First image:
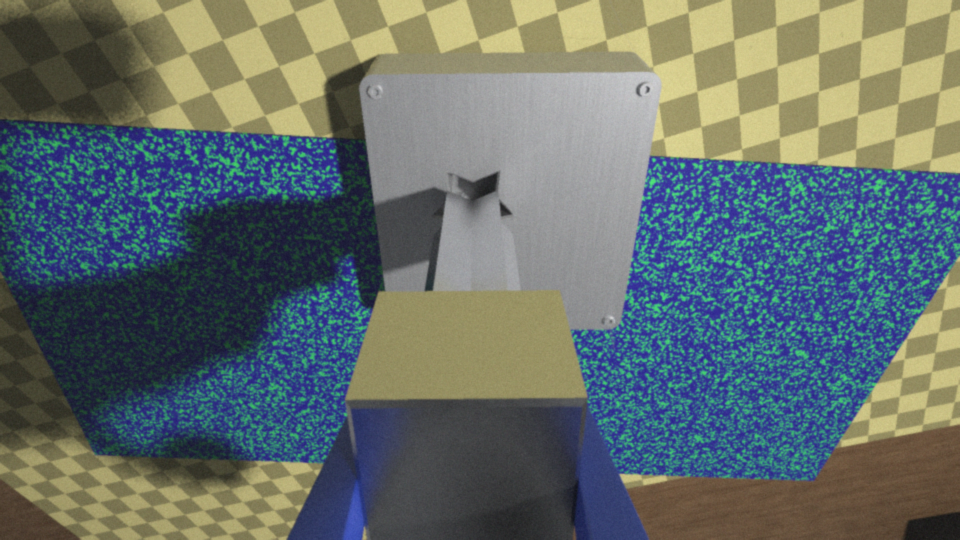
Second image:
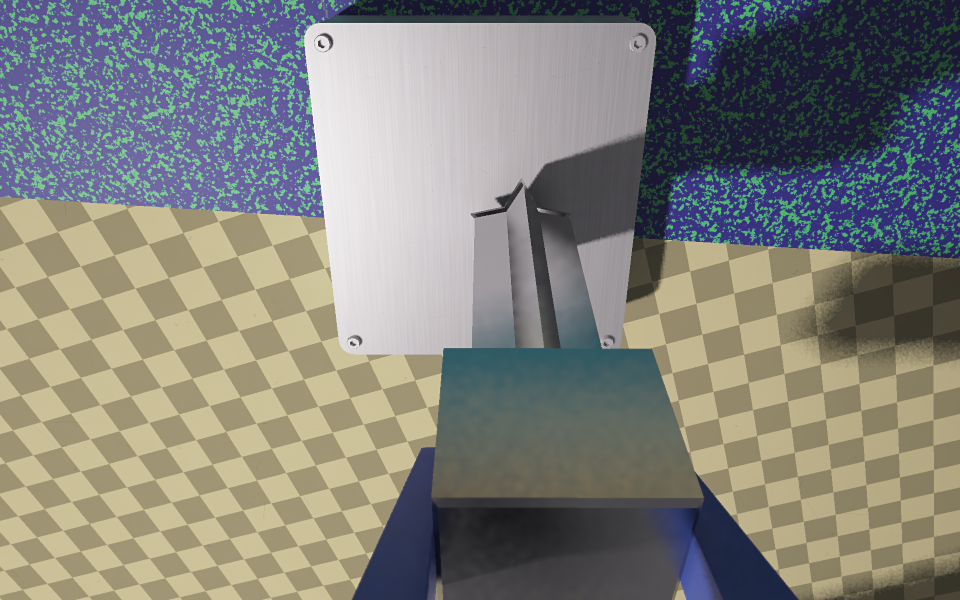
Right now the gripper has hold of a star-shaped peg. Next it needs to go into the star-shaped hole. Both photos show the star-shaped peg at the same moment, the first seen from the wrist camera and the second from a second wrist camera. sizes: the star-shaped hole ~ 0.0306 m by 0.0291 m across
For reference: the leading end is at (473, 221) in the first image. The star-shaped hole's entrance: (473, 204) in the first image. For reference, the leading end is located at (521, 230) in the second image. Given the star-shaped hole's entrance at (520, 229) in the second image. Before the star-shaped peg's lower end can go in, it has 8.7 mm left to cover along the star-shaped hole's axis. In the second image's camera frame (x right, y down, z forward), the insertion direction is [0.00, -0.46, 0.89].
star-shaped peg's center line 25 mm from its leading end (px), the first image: (472, 251)
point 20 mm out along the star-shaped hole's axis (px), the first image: (472, 230)
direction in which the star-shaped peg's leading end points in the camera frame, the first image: [0.00, -0.47, 0.88]
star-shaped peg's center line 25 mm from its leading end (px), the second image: (526, 271)
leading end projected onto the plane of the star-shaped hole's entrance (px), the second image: (520, 221)
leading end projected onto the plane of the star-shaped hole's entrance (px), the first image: (473, 210)
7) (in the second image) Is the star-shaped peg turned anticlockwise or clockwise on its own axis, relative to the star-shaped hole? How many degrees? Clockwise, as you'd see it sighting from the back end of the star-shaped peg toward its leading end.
0 degrees
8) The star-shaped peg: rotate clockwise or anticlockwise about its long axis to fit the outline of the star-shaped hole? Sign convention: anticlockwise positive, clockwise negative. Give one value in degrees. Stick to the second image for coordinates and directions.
0
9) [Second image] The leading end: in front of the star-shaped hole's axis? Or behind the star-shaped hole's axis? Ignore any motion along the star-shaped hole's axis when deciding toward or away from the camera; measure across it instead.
in front
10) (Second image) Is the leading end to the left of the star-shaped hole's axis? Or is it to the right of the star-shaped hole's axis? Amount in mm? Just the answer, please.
0.4 mm right
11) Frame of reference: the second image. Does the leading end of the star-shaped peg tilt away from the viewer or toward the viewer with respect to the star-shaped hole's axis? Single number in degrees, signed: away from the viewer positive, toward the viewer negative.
-6
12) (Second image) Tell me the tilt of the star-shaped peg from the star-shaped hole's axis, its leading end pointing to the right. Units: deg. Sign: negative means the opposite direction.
1
